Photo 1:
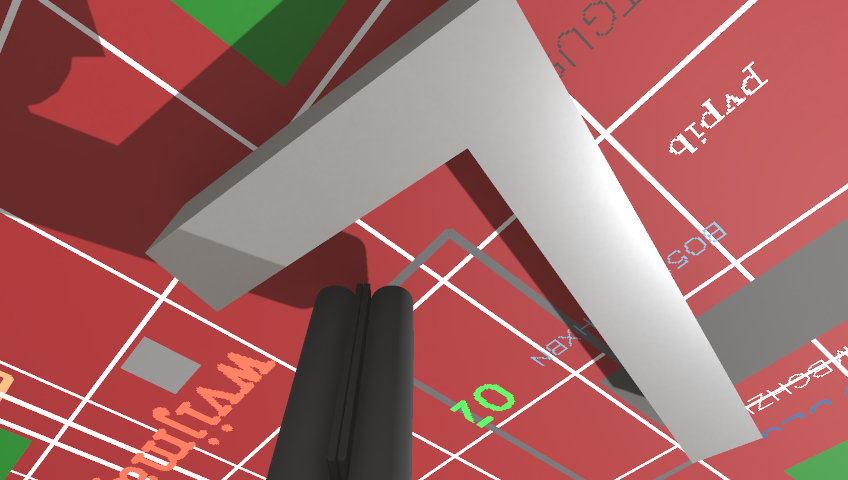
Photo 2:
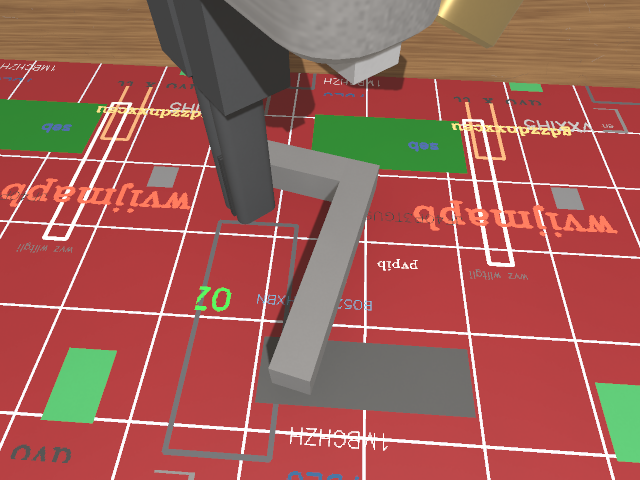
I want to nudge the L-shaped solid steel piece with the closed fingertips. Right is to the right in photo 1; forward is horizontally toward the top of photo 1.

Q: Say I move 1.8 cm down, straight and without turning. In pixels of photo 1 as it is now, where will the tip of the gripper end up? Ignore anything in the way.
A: (374, 263)

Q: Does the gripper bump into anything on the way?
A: Yes

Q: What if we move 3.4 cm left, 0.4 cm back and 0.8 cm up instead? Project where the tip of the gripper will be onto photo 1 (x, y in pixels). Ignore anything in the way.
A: (164, 374)
